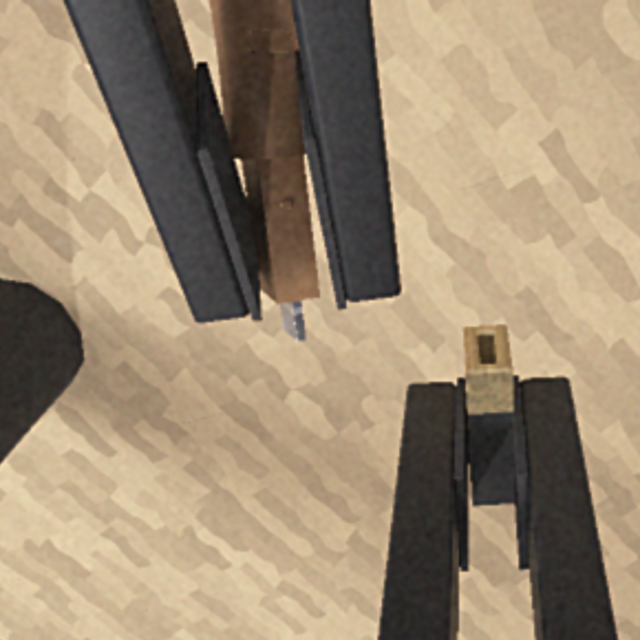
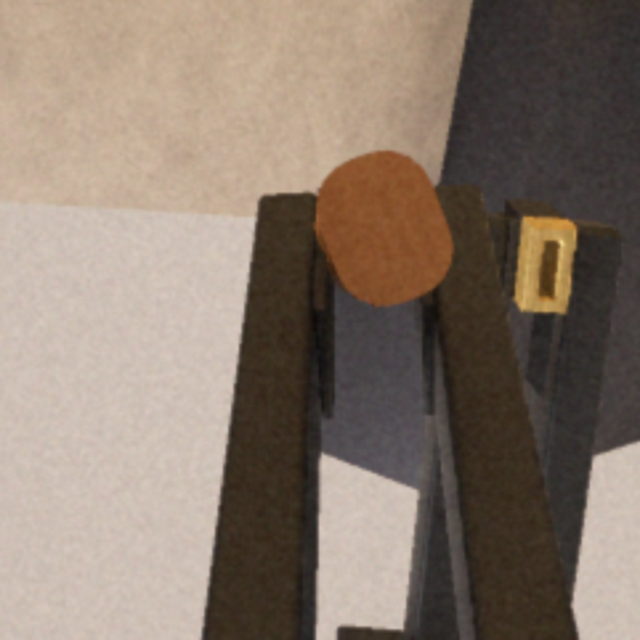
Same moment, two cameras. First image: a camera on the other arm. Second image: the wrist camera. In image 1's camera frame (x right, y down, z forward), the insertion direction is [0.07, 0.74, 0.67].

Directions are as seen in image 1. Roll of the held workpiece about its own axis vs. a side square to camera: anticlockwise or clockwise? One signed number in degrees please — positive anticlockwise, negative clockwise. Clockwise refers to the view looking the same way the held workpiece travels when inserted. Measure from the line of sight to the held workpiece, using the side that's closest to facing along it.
14
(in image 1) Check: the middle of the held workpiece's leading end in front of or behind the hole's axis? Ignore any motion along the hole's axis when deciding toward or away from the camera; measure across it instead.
Behind
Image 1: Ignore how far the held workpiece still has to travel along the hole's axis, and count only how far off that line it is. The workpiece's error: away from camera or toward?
Away from the camera.
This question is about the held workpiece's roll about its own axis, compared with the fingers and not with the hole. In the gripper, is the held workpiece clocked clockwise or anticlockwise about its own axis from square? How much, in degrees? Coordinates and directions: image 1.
Anticlockwise, 18 deg
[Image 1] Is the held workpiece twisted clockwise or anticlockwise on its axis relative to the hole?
Anticlockwise
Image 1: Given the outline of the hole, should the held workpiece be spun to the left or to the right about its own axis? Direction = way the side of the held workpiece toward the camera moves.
Left
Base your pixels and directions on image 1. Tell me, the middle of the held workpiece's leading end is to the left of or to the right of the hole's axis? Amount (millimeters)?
Left, 26.4 mm
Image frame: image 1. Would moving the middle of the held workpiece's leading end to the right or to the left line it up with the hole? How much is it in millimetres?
Right, 26.4 mm
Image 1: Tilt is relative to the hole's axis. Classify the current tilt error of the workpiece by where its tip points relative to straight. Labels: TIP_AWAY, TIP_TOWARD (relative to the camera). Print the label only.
TIP_TOWARD
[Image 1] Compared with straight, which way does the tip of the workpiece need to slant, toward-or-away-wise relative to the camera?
Away from the camera
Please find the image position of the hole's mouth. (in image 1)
x=487, y=346
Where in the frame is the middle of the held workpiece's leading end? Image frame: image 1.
x=294, y=334
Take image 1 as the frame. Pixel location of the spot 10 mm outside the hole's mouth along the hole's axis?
x=485, y=280
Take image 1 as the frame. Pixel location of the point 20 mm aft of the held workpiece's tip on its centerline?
x=275, y=183
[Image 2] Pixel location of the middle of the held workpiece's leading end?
x=358, y=247
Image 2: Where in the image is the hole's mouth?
x=549, y=270
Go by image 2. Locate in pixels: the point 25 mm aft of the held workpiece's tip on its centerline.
x=368, y=240
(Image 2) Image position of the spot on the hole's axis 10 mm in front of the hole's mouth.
x=564, y=286
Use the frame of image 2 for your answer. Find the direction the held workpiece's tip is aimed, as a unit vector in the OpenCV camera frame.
[0.00, -0.06, 1.00]
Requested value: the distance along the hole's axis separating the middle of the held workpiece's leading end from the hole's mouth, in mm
2.4 mm
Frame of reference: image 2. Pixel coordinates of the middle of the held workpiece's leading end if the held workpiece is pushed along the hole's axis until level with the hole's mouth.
x=358, y=244
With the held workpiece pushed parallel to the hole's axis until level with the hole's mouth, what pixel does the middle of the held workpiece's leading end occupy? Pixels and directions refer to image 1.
x=297, y=349
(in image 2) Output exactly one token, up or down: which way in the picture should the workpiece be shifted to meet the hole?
down
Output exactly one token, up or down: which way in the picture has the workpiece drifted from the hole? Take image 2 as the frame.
up
